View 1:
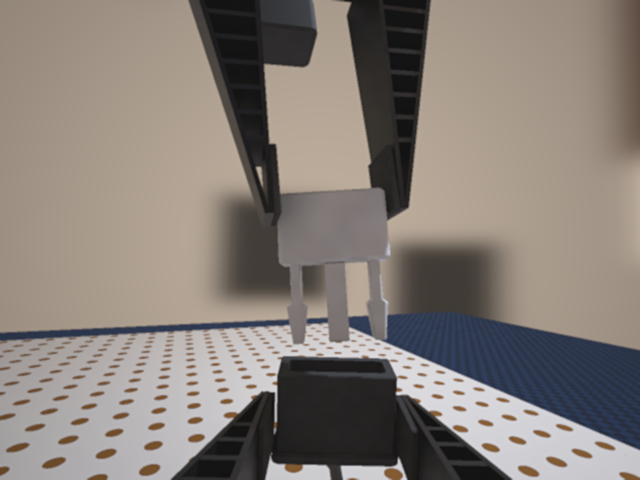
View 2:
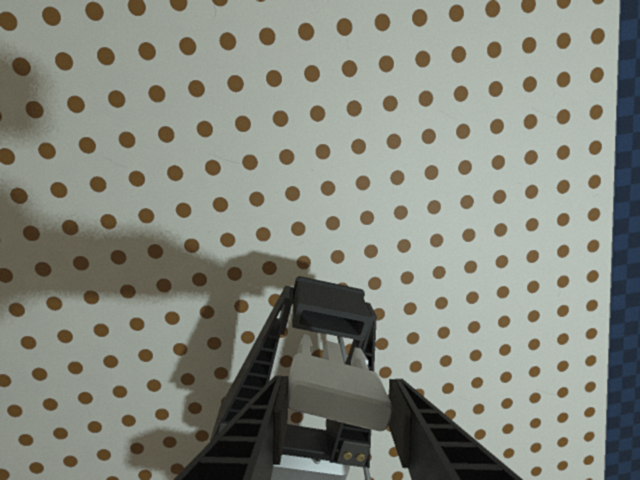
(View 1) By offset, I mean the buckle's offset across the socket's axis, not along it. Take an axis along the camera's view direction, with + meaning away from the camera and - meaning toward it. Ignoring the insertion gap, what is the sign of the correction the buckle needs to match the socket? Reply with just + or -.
+
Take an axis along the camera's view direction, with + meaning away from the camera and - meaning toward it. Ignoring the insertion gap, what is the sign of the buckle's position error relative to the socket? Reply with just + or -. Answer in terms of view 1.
-
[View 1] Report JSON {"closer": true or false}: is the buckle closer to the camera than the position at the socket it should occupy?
{"closer": true}
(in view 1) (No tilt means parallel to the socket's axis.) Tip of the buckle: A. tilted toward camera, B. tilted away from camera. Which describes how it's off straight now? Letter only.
A
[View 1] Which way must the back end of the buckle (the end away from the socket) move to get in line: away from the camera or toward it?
Toward it
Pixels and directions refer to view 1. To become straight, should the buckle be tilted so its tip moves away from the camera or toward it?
It should be tilted so its tip moves away from the camera.
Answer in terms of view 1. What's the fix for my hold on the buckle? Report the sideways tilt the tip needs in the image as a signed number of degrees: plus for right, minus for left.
-6°
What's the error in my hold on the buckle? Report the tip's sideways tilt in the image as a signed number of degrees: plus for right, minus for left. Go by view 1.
6°
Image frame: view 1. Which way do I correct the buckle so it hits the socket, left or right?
left
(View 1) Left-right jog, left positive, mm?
0.7 mm
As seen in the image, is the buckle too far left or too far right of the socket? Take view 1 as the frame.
Too far right
